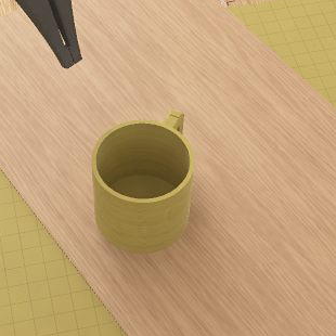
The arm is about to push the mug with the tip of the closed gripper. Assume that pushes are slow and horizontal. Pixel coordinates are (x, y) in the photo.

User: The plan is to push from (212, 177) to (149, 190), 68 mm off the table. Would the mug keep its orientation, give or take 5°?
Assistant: No
